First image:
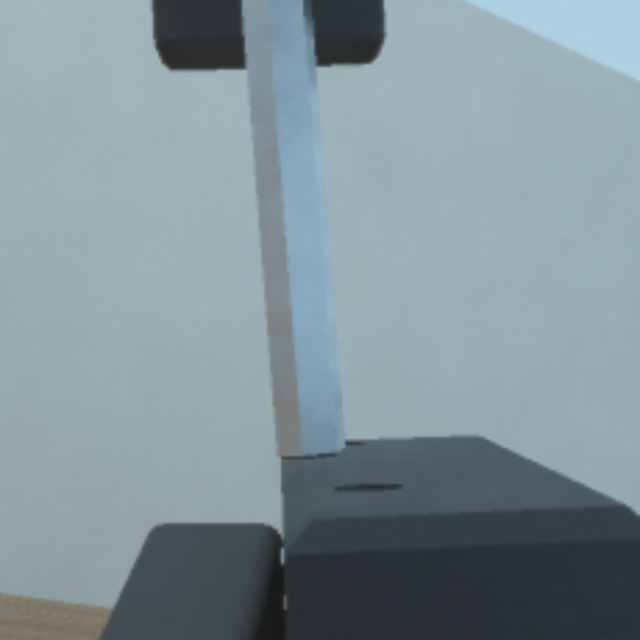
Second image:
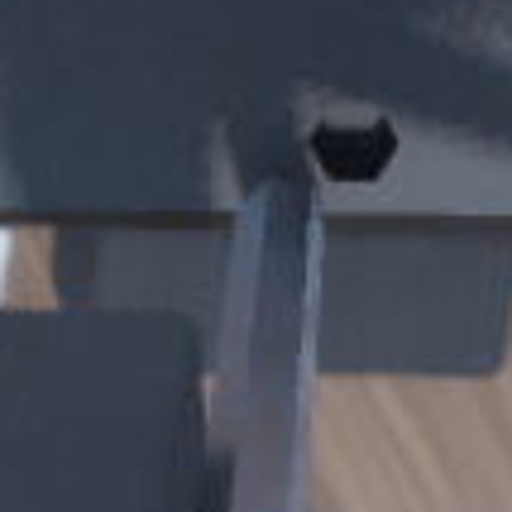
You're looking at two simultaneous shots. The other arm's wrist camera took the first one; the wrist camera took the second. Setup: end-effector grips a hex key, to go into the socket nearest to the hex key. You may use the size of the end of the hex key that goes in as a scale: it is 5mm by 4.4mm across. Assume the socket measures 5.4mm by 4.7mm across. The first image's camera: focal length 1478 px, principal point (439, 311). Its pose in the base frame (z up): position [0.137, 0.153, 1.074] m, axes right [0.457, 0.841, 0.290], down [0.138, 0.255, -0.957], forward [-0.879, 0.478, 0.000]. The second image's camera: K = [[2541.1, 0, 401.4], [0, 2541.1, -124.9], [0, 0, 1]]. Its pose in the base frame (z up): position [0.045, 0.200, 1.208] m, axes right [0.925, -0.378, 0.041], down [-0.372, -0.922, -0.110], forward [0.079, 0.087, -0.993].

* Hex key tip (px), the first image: (312, 455)
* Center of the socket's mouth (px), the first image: (369, 487)
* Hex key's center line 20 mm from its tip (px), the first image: (289, 172)
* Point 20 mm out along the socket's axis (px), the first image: (360, 194)
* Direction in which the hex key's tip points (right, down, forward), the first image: [0.08, 1.00, 0.01]
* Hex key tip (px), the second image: (280, 215)
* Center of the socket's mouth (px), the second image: (353, 142)
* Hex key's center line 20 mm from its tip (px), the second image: (265, 371)
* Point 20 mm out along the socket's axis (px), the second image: (341, 268)
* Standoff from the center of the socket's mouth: 2.0 mm
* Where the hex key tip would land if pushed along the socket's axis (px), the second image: (283, 203)
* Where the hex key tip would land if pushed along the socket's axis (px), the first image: (312, 484)
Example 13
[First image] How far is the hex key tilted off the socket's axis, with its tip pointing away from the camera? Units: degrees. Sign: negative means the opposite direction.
+1
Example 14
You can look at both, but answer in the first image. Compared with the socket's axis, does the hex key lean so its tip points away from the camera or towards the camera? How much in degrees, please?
1 degree away
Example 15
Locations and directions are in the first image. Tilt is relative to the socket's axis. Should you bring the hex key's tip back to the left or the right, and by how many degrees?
The left, 3°
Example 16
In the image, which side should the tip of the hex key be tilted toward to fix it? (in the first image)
Left
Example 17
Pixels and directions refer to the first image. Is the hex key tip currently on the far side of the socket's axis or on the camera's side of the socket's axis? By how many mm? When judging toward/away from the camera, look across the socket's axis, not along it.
3.9 mm to the far side
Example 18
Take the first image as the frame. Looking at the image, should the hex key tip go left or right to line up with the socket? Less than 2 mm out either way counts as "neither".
Right
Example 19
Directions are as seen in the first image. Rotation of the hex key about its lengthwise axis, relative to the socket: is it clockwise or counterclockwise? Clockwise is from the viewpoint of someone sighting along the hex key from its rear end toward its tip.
Clockwise
